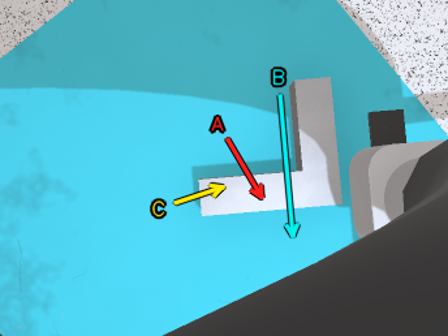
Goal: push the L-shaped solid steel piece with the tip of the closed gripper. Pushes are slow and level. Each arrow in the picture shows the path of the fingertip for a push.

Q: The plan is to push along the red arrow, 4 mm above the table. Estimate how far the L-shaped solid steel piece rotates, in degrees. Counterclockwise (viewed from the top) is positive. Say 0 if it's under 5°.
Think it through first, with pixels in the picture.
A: The push goes from (227, 139) to (261, 197).
In the picture, it goes mostly down.
The center of mass is at (286, 165).
The push's line passes left of the center of mass.
Pushing down, left of the center of mass, turns it counterclockwise.
Answer: 28
